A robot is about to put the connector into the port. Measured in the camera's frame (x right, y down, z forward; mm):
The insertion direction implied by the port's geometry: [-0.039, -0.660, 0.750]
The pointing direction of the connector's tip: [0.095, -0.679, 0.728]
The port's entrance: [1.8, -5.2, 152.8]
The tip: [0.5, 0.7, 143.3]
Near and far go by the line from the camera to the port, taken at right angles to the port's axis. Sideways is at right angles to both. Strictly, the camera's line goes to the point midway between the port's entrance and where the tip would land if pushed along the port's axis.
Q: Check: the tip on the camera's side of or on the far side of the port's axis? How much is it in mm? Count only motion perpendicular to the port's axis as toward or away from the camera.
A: Camera's side, 2 mm

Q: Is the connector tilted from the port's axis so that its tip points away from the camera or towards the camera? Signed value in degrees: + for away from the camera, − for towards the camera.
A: -1.2

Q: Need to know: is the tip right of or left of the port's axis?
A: Left

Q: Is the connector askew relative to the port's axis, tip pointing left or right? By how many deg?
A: Right, 7.8°
